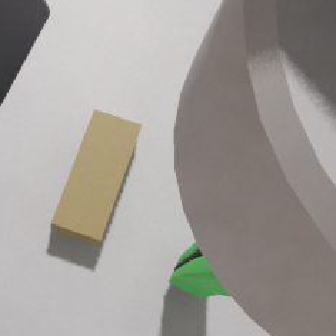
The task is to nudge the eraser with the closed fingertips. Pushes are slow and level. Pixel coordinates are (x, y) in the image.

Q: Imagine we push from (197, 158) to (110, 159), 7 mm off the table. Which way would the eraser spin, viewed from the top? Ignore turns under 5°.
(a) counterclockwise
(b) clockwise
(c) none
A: a

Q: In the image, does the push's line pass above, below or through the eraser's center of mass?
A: Above it

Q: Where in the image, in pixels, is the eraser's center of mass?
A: (96, 177)

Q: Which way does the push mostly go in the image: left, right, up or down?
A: left
